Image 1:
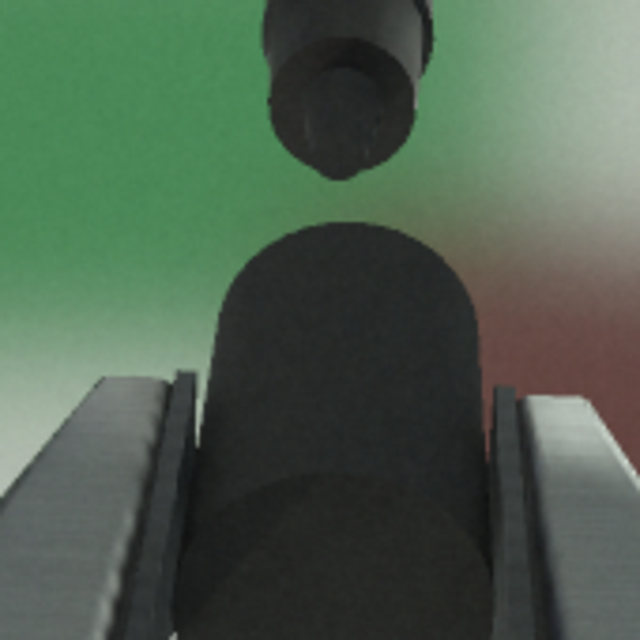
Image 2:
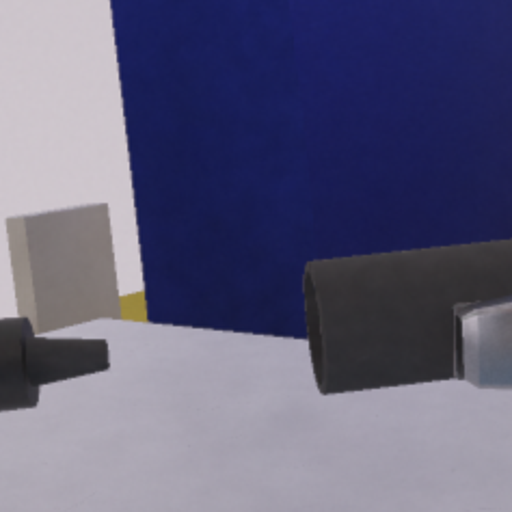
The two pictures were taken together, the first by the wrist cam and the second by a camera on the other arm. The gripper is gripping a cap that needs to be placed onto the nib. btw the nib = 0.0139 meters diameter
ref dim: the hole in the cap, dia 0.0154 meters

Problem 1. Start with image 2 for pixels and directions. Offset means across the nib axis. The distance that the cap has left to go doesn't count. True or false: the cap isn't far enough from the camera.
True

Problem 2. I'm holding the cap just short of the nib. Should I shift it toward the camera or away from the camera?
I should shift it away from the camera.

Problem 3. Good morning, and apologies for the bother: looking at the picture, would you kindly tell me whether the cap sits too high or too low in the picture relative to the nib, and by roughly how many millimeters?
Too high, by 0.6 mm
